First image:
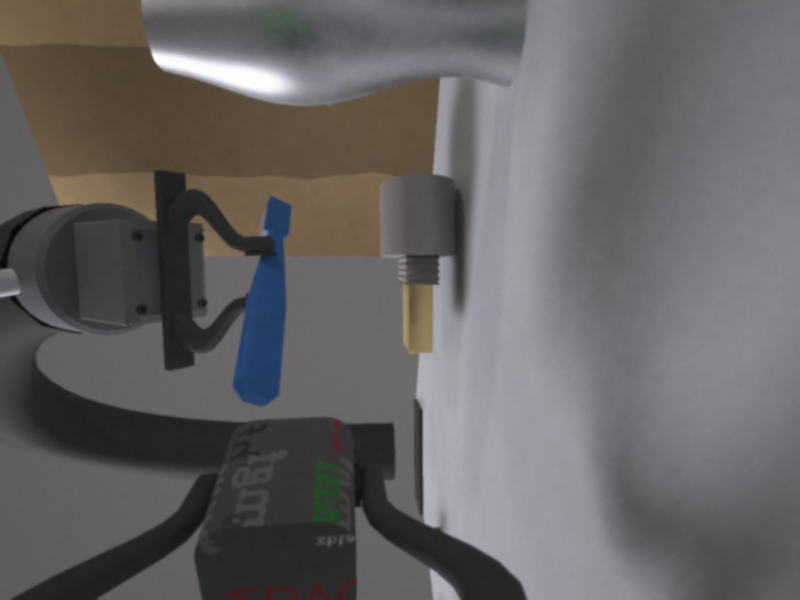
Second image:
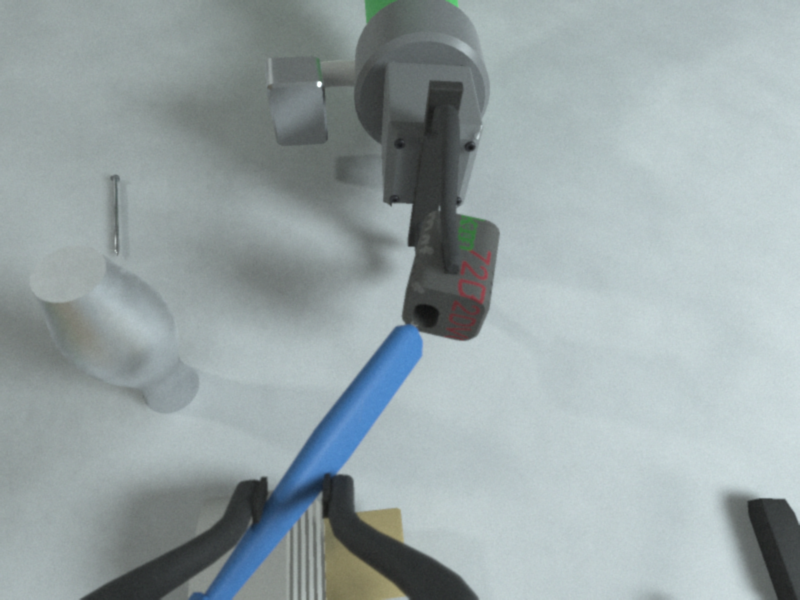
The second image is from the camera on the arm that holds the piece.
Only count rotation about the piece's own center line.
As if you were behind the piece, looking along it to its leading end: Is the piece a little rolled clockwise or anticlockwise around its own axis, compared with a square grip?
anticlockwise

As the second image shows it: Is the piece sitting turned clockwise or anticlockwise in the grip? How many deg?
31 deg anticlockwise

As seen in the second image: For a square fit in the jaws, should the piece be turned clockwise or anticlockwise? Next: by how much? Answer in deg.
31 deg clockwise
